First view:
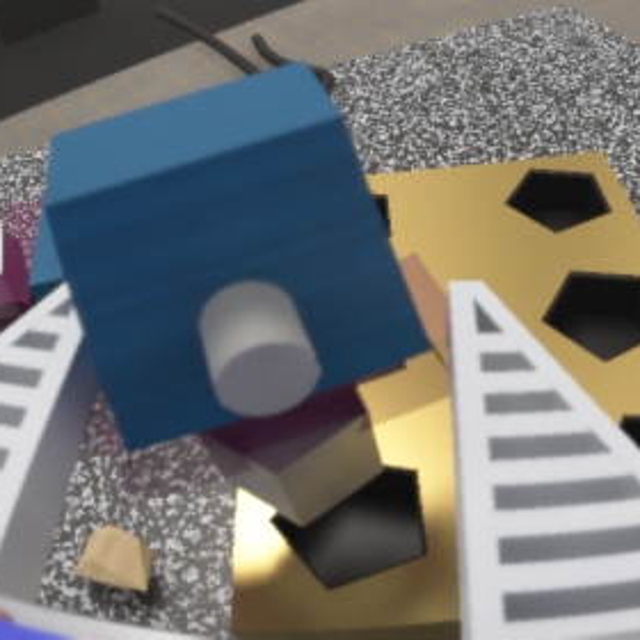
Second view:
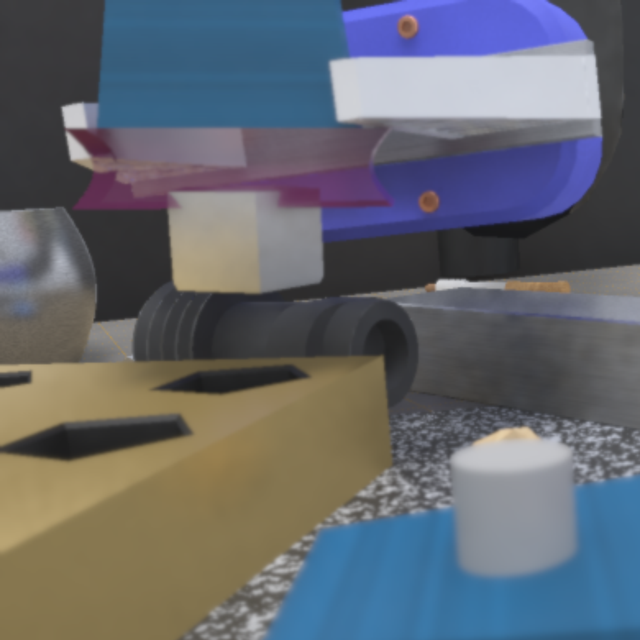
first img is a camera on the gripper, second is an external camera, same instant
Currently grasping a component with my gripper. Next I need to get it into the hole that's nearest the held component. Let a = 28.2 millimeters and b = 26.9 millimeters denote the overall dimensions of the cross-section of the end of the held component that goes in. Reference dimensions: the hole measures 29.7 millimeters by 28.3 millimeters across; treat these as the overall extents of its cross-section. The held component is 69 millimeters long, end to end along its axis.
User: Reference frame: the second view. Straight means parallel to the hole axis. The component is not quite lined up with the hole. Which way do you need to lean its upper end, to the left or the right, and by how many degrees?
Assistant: To the left, 2.8°
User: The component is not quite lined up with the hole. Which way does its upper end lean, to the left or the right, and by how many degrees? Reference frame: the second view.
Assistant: To the right, 2.8°
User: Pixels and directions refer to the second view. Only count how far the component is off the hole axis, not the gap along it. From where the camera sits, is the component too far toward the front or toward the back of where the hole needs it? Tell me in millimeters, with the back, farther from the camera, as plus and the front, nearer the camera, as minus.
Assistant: -5.0 mm
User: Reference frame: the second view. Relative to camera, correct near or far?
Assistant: Far
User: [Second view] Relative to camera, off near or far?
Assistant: Near
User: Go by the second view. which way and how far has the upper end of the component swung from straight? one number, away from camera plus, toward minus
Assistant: -2.8°
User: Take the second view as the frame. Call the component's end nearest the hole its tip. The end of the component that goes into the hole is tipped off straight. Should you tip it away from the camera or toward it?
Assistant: toward
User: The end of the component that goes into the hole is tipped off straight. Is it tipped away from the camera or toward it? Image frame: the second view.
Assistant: away
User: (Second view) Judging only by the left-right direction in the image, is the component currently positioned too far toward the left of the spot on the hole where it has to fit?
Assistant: No
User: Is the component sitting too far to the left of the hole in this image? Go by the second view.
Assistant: No
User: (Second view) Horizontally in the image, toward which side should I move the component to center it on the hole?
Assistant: The left.
